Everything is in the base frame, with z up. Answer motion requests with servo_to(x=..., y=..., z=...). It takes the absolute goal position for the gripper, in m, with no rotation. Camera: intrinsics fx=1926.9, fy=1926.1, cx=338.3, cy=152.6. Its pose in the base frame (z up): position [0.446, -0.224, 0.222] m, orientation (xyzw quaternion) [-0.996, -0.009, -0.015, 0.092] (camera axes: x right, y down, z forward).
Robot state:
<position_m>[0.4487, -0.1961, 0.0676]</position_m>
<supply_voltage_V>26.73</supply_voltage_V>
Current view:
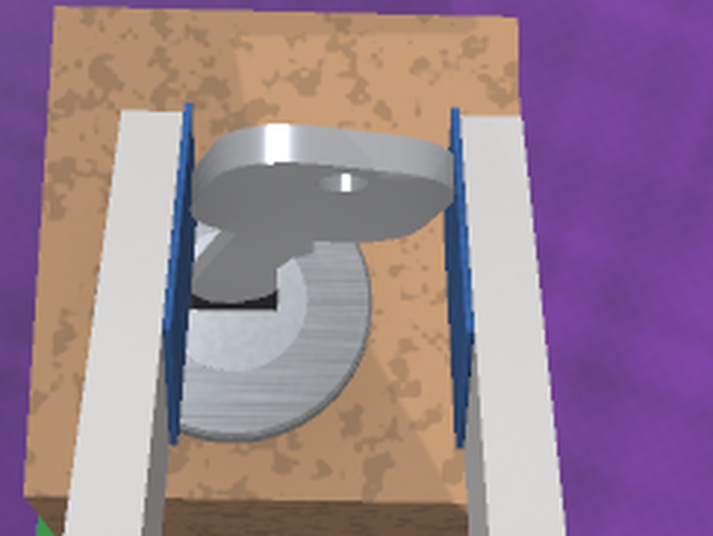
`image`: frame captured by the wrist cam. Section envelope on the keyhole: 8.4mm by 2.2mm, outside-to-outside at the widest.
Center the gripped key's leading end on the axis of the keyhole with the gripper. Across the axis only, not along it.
servo_to(x=0.4499, y=-0.1959, z=0.0676)
